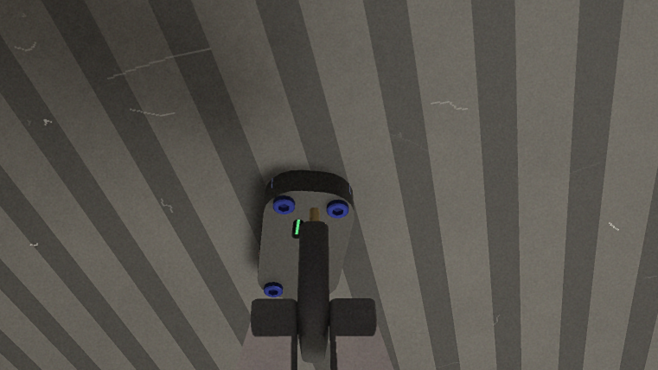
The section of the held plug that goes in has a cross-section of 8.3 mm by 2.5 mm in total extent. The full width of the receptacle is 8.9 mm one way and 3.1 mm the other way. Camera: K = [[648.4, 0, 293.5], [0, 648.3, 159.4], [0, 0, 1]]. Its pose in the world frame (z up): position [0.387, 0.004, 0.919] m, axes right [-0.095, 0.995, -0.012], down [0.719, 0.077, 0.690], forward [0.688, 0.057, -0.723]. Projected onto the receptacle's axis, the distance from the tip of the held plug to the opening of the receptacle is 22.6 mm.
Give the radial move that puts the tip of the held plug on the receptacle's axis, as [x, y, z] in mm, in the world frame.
[30.9, -1.1, 0.0]

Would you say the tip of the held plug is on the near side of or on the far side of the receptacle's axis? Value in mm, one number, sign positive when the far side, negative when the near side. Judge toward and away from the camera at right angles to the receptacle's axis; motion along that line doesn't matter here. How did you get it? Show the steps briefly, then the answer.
Tip at (314, 218), receptacle at (297, 229)
Gap along the axis ≈ 22.6 mm
Pushed straight in, it lands at (313, 153)
Its miss has a component of 75.6 px to the near side
Scale that way ≈ 2.47 px/mm
Offset = 75.6 / 2.47 = 30.6 mm
Answer: -30.6

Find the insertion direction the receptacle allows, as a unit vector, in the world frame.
[0.00, 0.00, -1.00]

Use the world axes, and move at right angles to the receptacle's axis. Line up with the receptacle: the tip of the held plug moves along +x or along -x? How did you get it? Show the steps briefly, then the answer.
Move right ≈ -4.4 mm, along [-0.11, 0.99, 0.00]
Move to the far side ≈ 30.6 mm, along [0.99, 0.11, 0.00]
x: -4.4 × -0.11 + 30.6 × 0.99 = 30.8 mm
Answer: +x

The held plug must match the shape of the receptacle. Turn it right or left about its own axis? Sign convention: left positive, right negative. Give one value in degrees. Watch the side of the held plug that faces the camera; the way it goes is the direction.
-7

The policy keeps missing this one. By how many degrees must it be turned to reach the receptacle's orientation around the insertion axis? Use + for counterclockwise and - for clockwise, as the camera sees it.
-7°

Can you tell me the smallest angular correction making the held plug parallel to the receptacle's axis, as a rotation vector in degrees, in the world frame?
[-1, 1, 0]
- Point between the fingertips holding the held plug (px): (313, 308)
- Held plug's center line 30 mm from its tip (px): (313, 329)
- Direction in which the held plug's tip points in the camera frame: [0.03, -0.68, 0.73]
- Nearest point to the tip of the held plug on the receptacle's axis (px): (296, 293)
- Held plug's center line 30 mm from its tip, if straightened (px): (316, 329)
